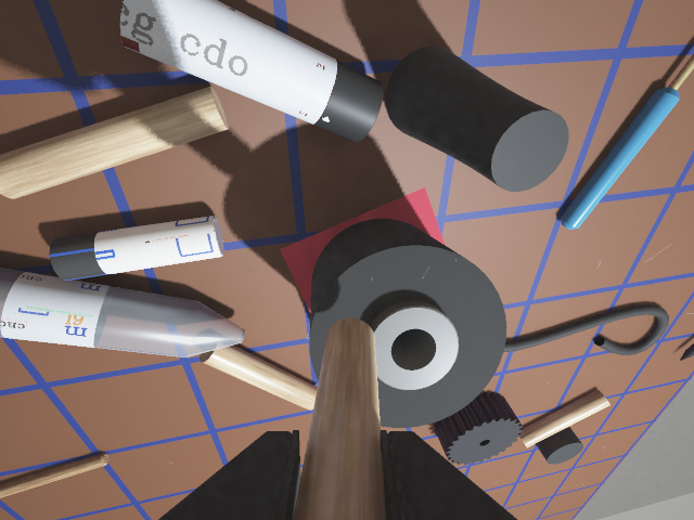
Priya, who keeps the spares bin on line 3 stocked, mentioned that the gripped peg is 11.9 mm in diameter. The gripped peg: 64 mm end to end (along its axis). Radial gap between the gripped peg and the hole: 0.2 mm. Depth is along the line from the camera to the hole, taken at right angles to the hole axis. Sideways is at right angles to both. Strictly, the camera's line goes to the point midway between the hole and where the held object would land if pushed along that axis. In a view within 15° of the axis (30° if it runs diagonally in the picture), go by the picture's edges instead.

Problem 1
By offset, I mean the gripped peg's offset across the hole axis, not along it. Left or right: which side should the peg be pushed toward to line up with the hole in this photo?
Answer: right
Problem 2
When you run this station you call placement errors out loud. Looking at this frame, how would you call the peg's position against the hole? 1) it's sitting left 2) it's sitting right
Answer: 1
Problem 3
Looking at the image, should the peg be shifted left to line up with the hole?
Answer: No
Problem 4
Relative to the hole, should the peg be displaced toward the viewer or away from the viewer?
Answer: Away from the viewer
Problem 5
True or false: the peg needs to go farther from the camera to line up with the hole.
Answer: True
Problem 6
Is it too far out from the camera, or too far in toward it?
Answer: Too far in toward the camera, 12.4 mm.
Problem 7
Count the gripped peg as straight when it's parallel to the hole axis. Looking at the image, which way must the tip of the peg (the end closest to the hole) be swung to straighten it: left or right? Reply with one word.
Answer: left
